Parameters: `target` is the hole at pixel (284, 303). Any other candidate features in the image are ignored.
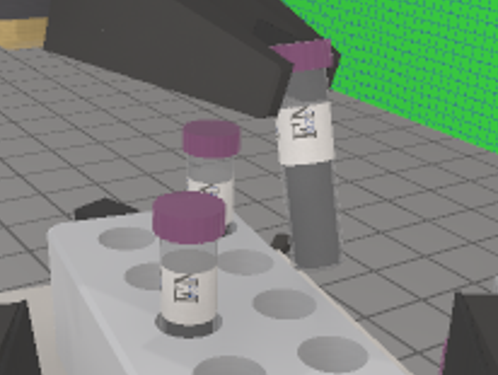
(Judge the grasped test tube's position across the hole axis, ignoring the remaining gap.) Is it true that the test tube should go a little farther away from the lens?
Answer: No

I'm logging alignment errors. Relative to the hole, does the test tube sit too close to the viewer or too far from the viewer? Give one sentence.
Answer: It sits too far from the viewer.

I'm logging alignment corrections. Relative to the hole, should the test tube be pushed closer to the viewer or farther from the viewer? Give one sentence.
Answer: It should be pushed closer to the viewer.

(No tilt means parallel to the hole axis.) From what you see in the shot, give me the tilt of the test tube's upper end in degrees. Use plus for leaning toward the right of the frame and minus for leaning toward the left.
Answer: -10.1°

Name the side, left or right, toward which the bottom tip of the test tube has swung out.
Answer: right

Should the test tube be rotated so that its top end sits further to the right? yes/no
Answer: yes

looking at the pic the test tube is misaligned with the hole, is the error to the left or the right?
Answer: to the right

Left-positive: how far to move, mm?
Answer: 9 mm

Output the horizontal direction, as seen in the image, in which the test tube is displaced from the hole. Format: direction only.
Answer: right

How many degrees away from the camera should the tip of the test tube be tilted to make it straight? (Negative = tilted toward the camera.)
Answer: 11.2°

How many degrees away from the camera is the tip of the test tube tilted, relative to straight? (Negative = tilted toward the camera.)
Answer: -11.2°

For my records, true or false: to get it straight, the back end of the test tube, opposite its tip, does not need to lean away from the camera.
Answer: True
